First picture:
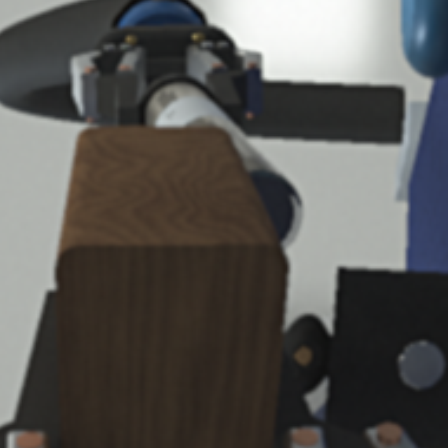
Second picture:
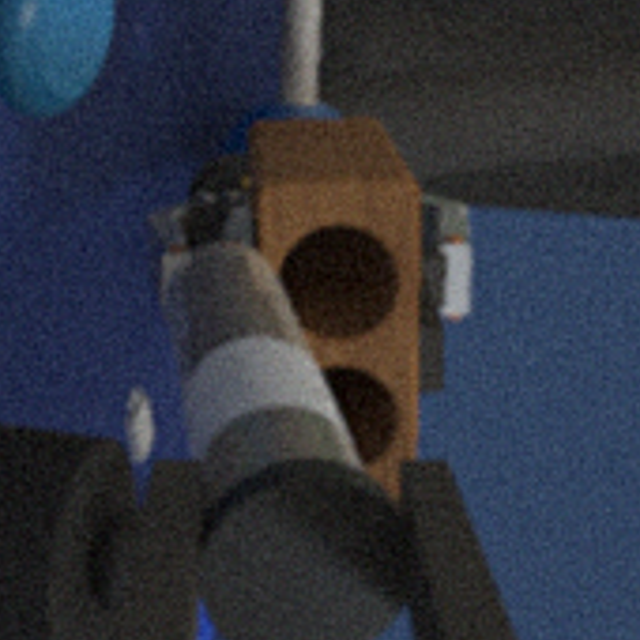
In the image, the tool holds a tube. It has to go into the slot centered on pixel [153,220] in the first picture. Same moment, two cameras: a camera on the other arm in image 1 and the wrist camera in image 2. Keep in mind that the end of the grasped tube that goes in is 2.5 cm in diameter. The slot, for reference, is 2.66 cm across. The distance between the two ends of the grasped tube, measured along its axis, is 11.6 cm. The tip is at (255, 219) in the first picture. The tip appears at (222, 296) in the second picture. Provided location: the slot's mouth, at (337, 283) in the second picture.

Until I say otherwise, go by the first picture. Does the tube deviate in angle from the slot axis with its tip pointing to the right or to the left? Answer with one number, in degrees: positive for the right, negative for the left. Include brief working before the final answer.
Tip at (255, 219)
50 mm back along its center line: (213, 162)
If it were straight, that would be at (229, 158)
The difference has a component of 16.9 px to the left
At about 3.31 px/mm, that's 16.9 / 3.31 = 5.1 mm
Its tail end leans asin(5.1 / 50) = 6° that way, so its tip points to the right
=> 6
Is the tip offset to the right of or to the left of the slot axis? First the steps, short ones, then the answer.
Tip at (255, 219), slot at (153, 220)
Gap along the axis ≈ 2.9 mm
Pushed straight in, it lands at (257, 224)
Its miss has a component of 99.6 px to the right
Scale that way ≈ 4.17 px/mm
Offset = 99.6 / 4.17 = 23.9 mm
=> Right
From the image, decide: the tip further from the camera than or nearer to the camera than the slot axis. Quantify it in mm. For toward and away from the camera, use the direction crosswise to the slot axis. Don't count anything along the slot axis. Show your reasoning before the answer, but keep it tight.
The first picture: tip at (255, 219), slot at (153, 220)
The second picture: tip at (222, 296), slot at (337, 283)
Let g be the gap along the axis, d the offset away from the first picture's camera, and s the offset to the right in the first picture
s ≈ 23.9 mm
In the first picture it looks -2.6 mm out along the axis: 0.37 g - 0.92 d + 0.15 s = -2.6
In the second picture it looks -3.8 mm out along the axis: 0.31 g + 0.82 d - 0.47 s = -3.8
Solving: g = 3.0 mm, d = 7.9 mm
=> Further, 7.9 mm
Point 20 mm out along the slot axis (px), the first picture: (150, 192)
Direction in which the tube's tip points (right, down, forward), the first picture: [0.10, 0.26, -0.96]
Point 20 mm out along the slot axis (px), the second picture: (345, 313)
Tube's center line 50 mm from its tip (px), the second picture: (250, 386)
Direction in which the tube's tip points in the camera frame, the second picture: [-0.13, -0.28, 0.95]
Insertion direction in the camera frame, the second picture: [-0.03, -0.26, 0.97]
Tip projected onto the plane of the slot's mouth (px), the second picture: (222, 292)
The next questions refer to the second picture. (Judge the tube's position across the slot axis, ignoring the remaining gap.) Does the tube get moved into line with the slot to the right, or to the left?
right
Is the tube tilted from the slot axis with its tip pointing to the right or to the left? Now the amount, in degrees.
Left, 6 degrees
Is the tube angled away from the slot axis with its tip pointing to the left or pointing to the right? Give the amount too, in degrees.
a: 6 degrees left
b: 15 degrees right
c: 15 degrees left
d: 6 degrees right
a
